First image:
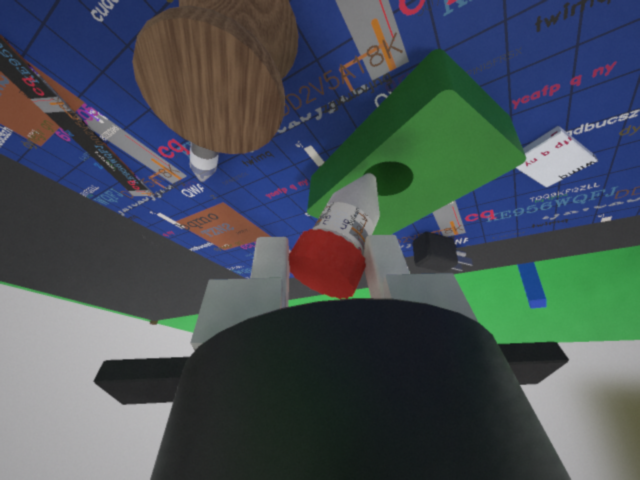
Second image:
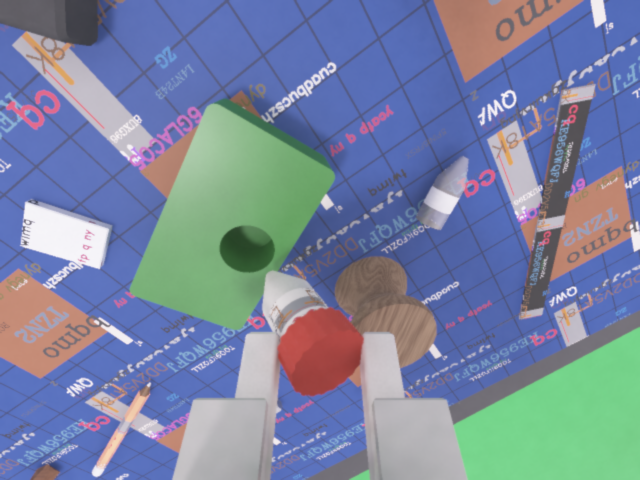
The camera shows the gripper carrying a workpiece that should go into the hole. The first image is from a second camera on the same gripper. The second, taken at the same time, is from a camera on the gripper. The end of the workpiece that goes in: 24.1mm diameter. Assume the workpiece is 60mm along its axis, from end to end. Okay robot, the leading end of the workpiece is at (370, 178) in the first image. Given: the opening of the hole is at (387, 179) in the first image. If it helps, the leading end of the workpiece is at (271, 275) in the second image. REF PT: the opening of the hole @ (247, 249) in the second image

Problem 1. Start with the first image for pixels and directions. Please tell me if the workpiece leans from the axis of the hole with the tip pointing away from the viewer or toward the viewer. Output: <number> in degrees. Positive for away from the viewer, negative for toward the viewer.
7
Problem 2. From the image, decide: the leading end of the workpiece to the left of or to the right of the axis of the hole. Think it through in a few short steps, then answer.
Tip at (370, 178), hole at (387, 179)
Gap along the axis ≈ 9.4 mm
Pushed straight in, it lands at (369, 164)
Its miss has a component of 16.8 px to the left
Scale that way ≈ 1.92 px/mm
Offset = 16.8 / 1.92 = 8.8 mm
Answer: left
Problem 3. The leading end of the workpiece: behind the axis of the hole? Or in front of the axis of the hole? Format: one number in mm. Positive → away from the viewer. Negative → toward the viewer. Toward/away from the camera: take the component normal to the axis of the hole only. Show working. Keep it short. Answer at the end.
The first image: tip at (370, 178), hole at (387, 179)
The second image: tip at (271, 275), hole at (247, 249)
Let g be the gap along the axis, d the offset away from the first image's camera, and s the offset to the right in the first image
s ≈ -8.7 mm
In the first image it looks -1.7 mm out along the axis: 0.75 g + 0.67 d + 0.02 s = -1.7
In the second image it looks 11.0 mm out along the axis: 0.49 g - 0.77 d + 0.41 s = 11.0
Solving: g = 9.5 mm, d = -12.9 mm
Answer: -12.9
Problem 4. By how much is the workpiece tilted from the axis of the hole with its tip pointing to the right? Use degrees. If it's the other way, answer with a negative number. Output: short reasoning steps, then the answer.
Tip at (370, 178)
50 mm back along its center line: (329, 257)
If it were straight, that would be at (371, 269)
The difference has a component of 40.9 px to the left
At about 2.42 px/mm, that's 40.9 / 2.42 = 16.9 mm
Its tail end leans asin(16.9 / 50) = 20° that way, so its tip points to the right
Answer: 20
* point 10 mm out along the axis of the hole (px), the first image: (387, 194)
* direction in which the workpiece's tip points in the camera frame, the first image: [0.42, -0.77, 0.49]
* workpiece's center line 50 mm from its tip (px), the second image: (317, 344)
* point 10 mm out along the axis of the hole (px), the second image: (245, 260)
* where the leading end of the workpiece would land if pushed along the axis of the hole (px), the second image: (271, 265)
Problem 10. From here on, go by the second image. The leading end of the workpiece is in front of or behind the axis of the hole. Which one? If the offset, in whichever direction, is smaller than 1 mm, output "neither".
behind
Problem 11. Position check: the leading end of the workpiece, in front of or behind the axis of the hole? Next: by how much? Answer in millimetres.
behind, 8.4 mm
